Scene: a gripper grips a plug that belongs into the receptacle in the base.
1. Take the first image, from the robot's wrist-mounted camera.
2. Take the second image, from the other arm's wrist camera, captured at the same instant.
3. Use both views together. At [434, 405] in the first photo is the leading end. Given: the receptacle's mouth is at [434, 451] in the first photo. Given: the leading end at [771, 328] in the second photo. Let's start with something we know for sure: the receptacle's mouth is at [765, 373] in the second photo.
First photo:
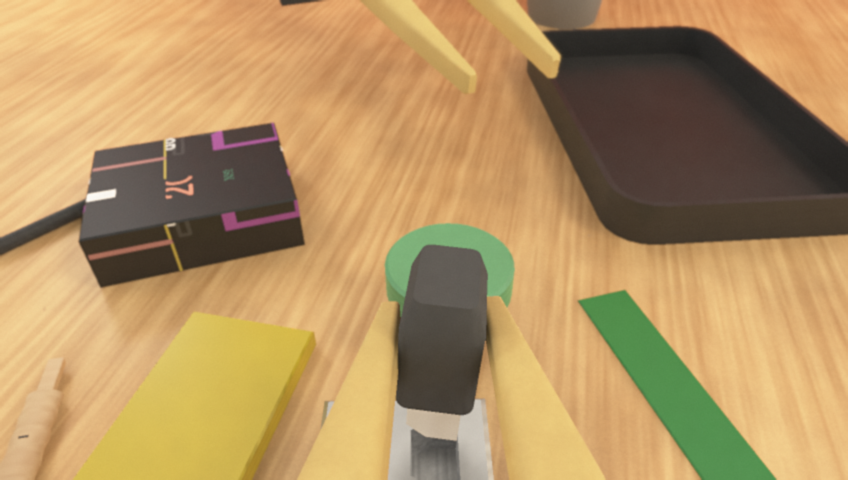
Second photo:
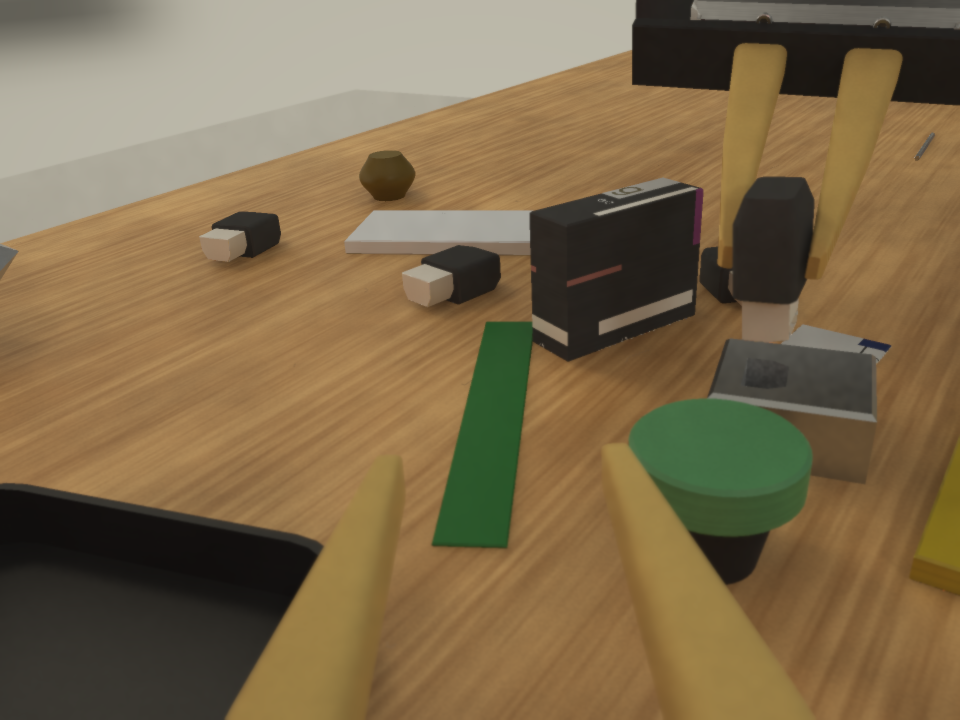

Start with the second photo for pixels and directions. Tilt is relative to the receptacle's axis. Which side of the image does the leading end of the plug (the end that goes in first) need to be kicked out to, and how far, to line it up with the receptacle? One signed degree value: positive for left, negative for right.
4°

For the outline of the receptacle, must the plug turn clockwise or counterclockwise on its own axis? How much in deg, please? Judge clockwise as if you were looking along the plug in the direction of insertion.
7° counterclockwise

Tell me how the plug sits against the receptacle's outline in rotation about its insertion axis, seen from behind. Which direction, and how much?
Clockwise, 7 degrees

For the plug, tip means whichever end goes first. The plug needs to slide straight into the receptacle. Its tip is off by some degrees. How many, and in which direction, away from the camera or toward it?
2 degrees, away from the camera.

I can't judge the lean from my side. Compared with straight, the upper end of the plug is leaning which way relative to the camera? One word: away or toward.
toward

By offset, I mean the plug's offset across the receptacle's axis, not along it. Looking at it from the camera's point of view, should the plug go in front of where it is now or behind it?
behind
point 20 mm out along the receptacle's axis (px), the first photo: [434, 398]
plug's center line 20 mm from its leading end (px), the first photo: [441, 341]
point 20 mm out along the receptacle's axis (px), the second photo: [773, 304]
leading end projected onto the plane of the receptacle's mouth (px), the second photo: [765, 377]
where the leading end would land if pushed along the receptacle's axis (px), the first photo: [434, 443]
